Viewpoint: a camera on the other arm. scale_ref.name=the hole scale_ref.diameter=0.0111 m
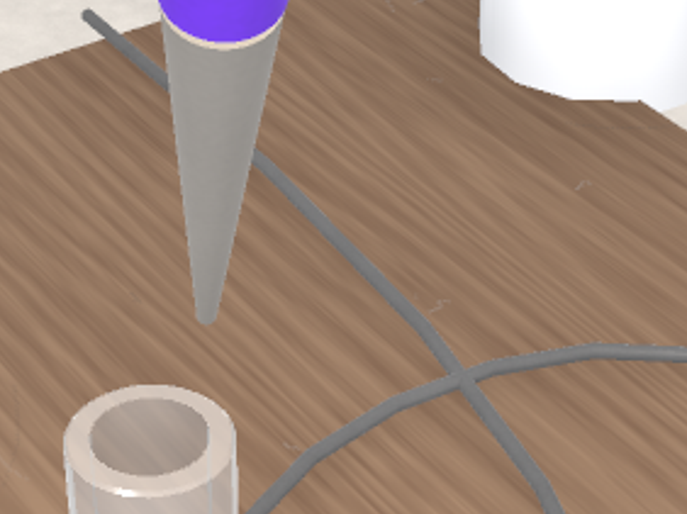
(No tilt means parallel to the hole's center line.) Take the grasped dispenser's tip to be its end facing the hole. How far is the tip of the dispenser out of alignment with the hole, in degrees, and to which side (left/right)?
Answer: 2 degrees, left
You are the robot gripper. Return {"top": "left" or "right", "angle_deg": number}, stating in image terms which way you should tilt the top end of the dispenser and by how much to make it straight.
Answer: {"top": "left", "angle_deg": 2}
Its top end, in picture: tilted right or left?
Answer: right
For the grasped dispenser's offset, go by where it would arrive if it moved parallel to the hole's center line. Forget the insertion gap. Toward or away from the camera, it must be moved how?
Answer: Toward the camera
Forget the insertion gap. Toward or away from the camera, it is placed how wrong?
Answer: Too far away from the camera
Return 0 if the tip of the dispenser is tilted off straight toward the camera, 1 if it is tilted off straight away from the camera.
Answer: 1
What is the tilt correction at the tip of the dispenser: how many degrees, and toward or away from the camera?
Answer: 23° toward the camera
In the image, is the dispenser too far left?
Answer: No
